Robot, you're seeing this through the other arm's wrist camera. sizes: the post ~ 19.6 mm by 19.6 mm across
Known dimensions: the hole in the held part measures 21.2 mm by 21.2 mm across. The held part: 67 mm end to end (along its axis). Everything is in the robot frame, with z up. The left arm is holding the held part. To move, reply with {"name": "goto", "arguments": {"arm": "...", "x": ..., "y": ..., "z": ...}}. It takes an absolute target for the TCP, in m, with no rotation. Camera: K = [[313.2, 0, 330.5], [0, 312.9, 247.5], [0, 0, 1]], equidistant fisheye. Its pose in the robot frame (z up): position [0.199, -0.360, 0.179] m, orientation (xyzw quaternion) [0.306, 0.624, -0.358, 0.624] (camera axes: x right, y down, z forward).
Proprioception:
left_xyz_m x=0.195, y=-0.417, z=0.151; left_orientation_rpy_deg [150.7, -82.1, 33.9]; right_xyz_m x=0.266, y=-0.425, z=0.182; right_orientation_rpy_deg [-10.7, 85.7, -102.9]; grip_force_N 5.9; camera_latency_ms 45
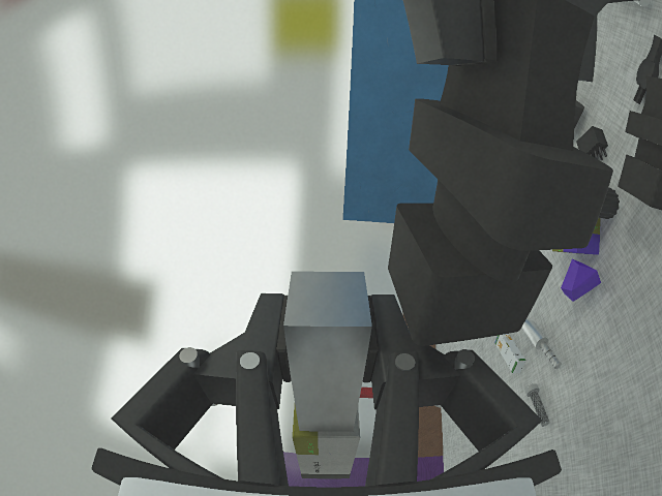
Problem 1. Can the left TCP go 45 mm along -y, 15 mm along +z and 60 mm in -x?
{"name": "goto", "arguments": {"arm": "left", "x": 0.135, "y": -0.462, "z": 0.166}}

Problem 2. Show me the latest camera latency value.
45 ms
